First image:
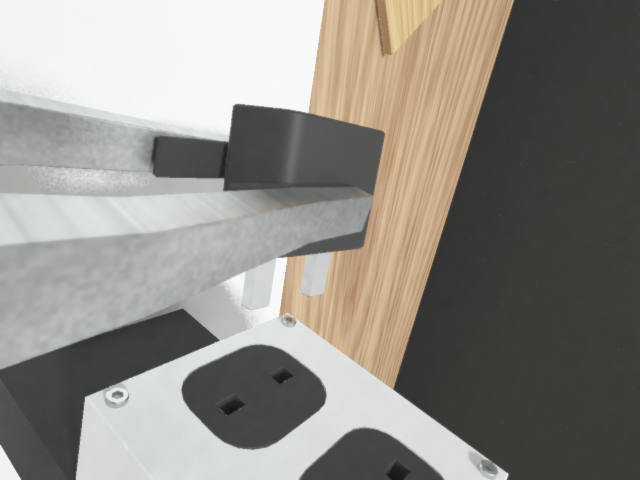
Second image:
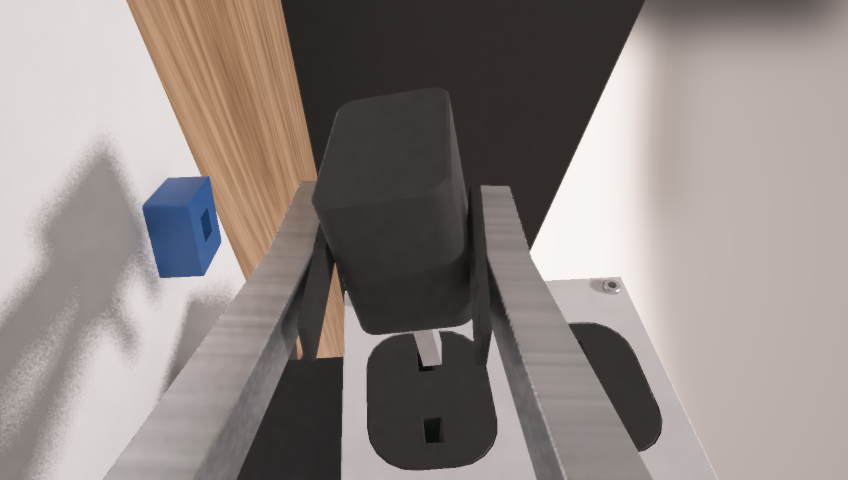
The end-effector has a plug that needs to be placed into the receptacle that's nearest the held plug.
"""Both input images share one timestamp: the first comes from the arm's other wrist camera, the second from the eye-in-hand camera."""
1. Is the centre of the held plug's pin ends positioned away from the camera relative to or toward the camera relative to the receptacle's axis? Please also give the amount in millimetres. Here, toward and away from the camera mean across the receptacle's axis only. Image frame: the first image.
Toward, 0.2 mm

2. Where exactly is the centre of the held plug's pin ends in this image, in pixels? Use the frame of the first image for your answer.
[285, 300]

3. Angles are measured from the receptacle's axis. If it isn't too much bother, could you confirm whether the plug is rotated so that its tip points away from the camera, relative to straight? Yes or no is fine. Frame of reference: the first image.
No

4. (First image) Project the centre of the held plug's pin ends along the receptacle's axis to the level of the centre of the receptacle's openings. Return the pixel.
[258, 388]

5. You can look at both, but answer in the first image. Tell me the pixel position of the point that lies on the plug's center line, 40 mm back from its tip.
[307, 156]

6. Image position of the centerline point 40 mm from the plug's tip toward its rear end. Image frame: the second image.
[397, 182]

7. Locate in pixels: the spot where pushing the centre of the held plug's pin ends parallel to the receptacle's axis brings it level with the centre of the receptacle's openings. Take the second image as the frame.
[429, 393]

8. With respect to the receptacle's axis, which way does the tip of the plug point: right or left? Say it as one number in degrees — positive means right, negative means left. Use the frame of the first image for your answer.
+8

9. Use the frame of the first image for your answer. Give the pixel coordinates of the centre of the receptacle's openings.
[258, 388]

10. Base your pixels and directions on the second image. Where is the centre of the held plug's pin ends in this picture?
[433, 318]

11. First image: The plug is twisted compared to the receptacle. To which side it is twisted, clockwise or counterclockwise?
Clockwise

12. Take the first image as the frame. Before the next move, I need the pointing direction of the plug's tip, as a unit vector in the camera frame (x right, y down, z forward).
[-0.16, 0.96, 0.22]

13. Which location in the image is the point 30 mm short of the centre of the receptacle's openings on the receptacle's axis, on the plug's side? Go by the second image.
[432, 325]

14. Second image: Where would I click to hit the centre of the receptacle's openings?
[429, 393]

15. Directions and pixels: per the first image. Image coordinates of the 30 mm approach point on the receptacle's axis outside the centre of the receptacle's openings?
[283, 307]

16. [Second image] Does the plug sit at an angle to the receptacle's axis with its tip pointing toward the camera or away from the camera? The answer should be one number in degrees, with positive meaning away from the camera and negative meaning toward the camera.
-2
